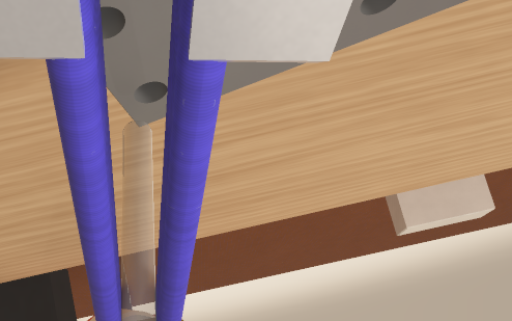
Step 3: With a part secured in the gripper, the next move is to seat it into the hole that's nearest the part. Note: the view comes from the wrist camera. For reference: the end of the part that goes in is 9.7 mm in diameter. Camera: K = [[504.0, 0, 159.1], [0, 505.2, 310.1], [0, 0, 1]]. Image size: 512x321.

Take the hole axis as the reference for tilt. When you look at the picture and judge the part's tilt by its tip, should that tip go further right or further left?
The tip should go further left.
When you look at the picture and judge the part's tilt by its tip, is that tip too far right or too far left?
The tip is too far right.
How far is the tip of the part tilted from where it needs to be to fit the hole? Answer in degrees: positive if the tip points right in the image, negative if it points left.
+8°
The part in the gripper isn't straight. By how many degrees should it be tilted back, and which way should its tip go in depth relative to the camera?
17°, tip toward the camera
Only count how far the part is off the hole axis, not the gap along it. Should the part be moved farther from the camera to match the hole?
No
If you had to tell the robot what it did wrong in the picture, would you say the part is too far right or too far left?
I'd say it's too far left.
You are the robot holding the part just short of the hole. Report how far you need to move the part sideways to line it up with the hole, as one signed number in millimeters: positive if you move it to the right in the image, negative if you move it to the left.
+6.9 mm
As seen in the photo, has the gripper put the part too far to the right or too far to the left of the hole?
It has put it too far to the left.
